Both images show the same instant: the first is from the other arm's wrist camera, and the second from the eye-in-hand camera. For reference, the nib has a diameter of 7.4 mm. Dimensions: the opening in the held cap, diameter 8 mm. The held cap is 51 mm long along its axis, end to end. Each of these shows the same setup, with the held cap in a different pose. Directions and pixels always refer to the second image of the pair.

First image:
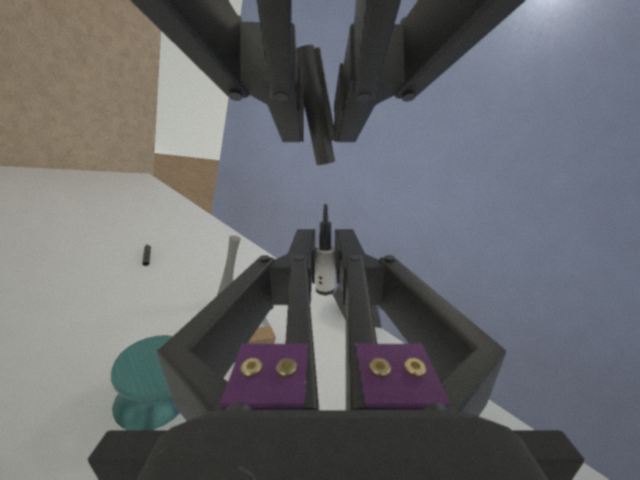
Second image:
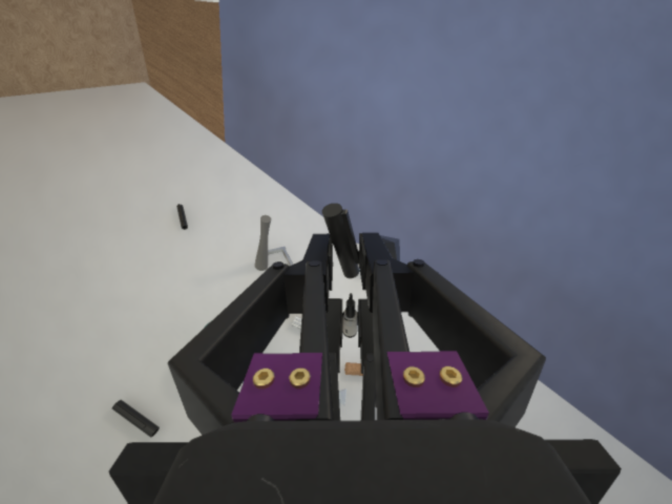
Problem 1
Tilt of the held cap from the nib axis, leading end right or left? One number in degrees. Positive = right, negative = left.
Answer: 12

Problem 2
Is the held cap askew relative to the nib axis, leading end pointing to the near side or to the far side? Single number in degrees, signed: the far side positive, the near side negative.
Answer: 1

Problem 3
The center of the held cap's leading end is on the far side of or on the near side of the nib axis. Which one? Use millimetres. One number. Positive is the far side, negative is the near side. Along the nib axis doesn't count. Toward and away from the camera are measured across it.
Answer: 2.3

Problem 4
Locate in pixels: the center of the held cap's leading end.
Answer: [351, 272]

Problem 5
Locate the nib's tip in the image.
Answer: [350, 294]

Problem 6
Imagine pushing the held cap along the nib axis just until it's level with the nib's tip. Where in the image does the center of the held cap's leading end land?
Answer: [350, 291]

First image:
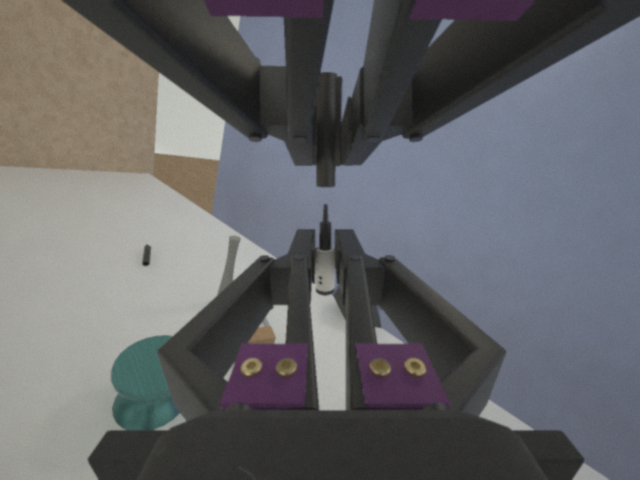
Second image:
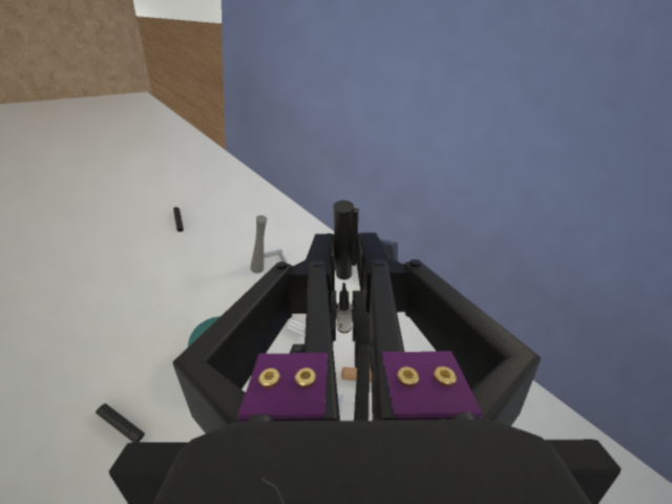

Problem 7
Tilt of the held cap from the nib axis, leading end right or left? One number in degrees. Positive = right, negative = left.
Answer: 0

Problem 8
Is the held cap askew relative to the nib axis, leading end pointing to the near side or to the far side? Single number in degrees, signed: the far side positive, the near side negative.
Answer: 0

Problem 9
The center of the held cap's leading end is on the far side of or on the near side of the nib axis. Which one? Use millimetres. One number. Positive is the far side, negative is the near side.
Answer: 0.0

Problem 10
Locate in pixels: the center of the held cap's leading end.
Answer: [344, 274]

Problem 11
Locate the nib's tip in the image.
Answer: [344, 283]

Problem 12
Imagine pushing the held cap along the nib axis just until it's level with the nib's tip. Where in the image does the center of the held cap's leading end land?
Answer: [344, 283]

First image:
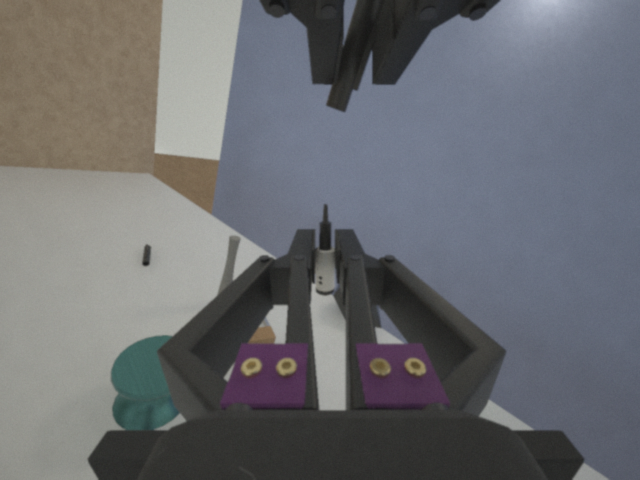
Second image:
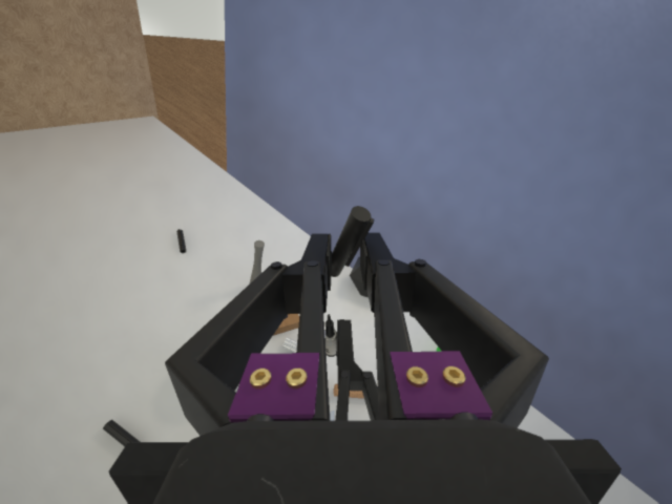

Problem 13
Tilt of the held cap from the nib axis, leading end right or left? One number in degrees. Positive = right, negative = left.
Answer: -17

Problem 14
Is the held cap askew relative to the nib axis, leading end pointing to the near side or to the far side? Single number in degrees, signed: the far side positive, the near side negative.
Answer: 10

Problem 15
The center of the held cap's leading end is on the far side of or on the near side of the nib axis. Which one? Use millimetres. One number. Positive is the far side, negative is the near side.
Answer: 1.1

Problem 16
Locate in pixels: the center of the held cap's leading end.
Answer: [332, 270]

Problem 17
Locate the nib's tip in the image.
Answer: [328, 315]

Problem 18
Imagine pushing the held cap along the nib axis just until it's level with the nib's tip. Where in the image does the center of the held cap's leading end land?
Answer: [334, 313]
